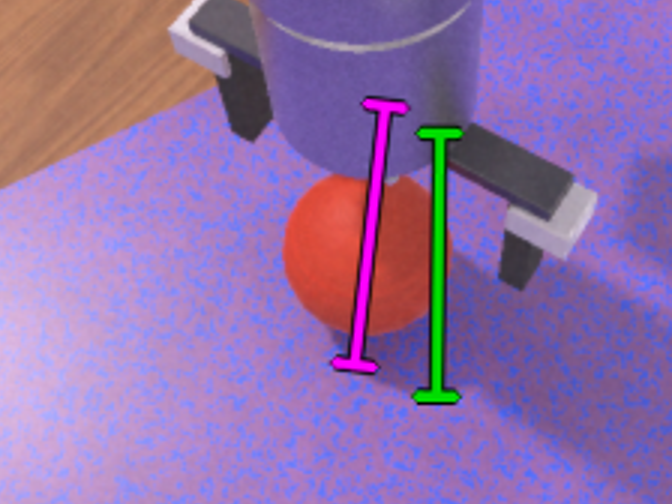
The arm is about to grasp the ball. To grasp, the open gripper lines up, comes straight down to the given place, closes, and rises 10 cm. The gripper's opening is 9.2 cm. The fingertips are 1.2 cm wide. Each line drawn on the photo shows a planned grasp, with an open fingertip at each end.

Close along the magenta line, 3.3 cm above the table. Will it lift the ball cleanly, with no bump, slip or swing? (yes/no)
yes
